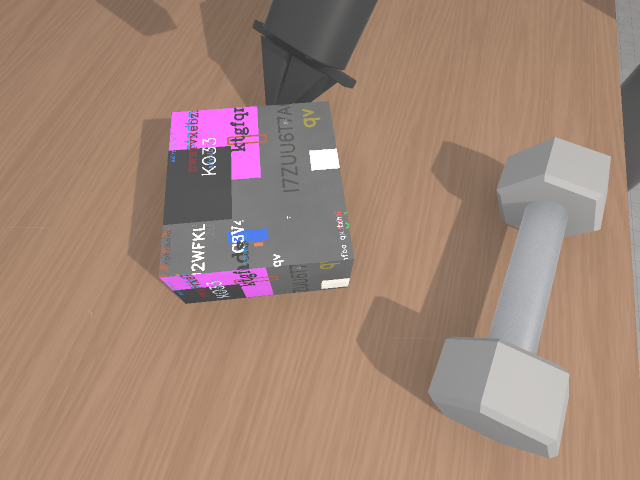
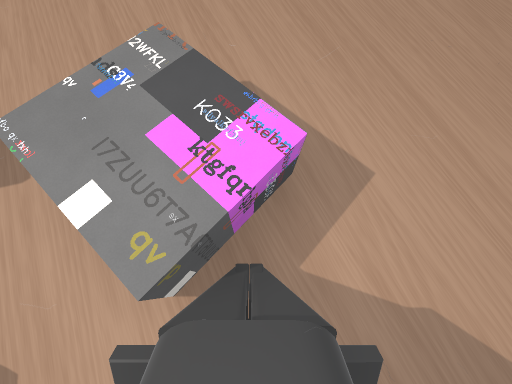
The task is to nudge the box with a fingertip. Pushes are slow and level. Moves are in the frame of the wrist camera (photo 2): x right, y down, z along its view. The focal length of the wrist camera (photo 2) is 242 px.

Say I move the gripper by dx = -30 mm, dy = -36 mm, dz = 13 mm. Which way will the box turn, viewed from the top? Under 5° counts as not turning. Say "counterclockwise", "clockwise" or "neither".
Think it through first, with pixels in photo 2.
The push goes from [249, 275] to [198, 205].
In photo 2, it goes mostly up.
The center of mass is at [165, 153]. Projected to the push's height, it's at [170, 161].
The push's line passes through the center of mass.
Pushing up, through the center of mass, slides it with almost no turn.
Answer: neither
